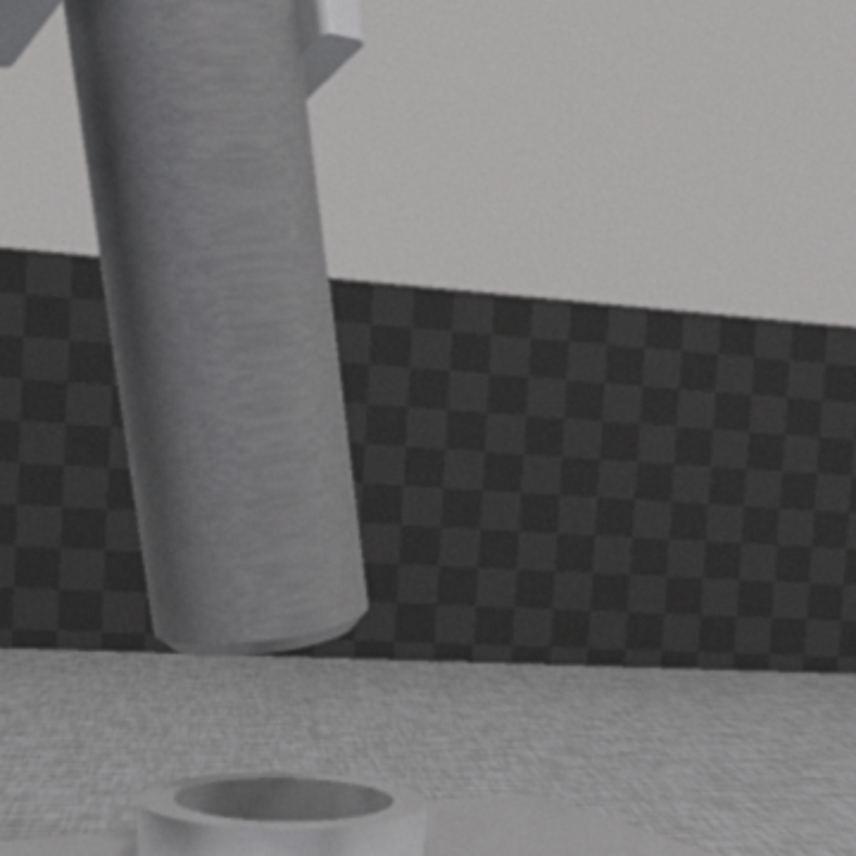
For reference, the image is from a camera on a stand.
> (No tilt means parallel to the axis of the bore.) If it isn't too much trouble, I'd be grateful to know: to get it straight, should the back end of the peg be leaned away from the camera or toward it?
Away

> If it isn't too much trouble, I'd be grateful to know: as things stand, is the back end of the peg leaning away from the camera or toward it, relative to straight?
Toward

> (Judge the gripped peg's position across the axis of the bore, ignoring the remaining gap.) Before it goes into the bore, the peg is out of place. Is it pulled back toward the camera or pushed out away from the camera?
Pushed out

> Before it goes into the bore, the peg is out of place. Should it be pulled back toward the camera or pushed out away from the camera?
Pulled back

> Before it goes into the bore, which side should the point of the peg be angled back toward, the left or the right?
It should be angled back toward the left.

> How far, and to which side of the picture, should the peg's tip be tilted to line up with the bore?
10° to the left

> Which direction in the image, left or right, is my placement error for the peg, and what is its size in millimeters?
Left, 3.4 mm

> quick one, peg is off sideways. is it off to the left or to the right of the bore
to the left
